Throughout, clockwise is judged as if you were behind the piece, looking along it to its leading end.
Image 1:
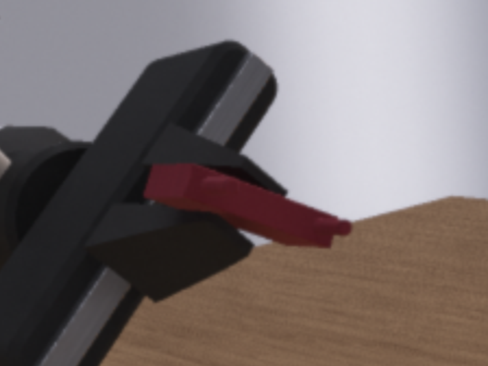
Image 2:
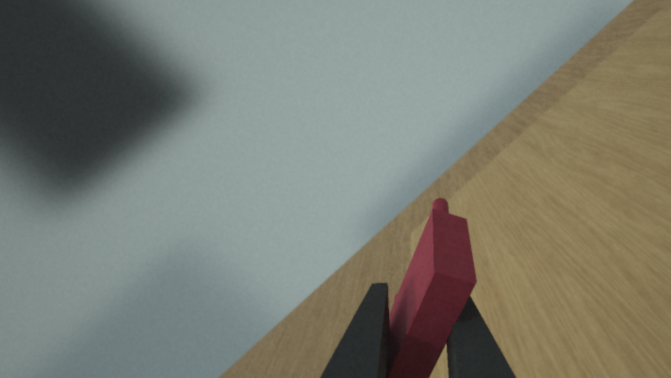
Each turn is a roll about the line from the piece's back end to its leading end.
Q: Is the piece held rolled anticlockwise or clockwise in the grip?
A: clockwise
